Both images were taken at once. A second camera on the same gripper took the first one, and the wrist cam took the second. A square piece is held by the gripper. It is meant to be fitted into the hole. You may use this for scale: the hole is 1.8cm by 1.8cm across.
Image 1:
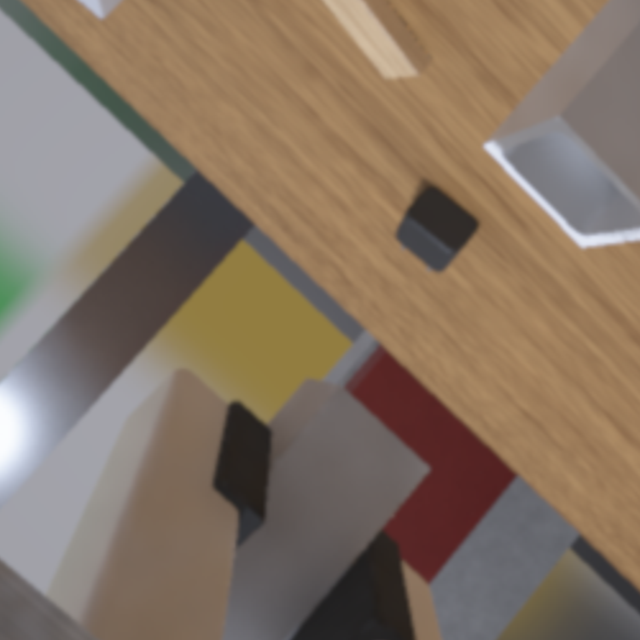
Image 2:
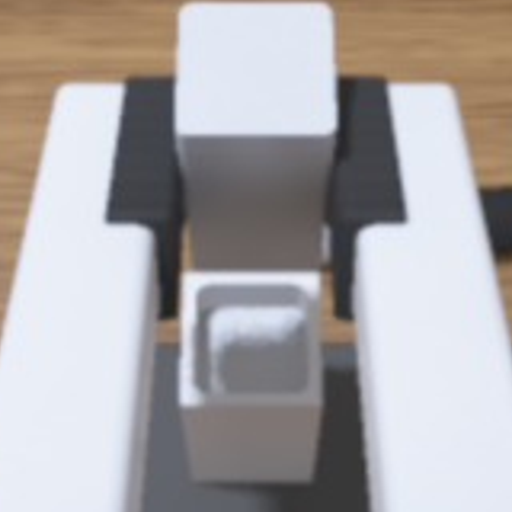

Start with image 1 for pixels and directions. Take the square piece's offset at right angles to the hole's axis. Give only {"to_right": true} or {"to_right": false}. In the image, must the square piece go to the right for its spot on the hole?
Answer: {"to_right": true}
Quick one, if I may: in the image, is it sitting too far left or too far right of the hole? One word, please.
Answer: left
